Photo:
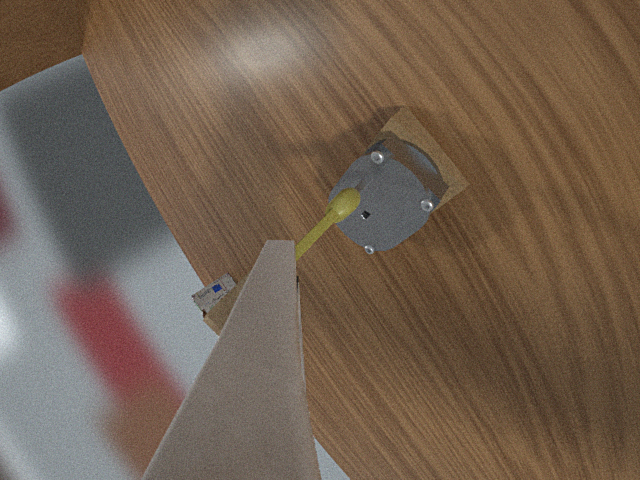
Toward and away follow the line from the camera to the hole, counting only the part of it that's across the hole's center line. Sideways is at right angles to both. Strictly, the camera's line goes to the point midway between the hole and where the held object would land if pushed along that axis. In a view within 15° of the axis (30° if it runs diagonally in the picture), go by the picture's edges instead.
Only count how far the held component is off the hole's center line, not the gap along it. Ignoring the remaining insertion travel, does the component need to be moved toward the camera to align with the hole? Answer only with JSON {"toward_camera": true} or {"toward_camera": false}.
{"toward_camera": false}
